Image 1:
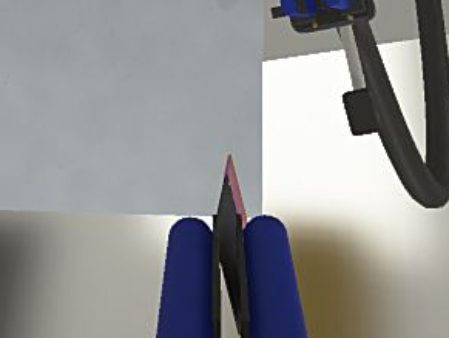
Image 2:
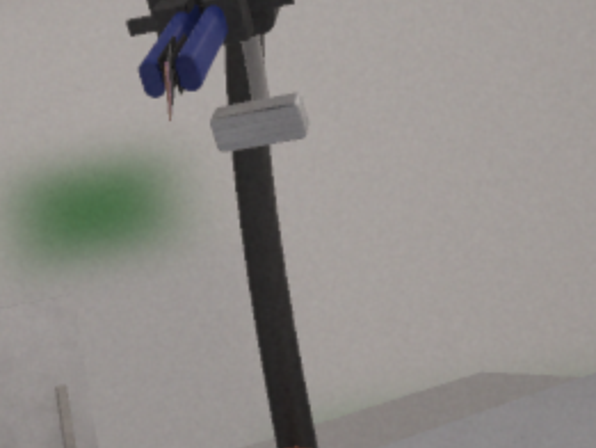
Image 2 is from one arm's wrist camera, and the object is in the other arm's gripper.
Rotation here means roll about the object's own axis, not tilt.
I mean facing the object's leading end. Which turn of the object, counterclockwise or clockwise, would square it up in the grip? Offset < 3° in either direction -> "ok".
counterclockwise
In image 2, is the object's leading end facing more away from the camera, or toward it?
toward
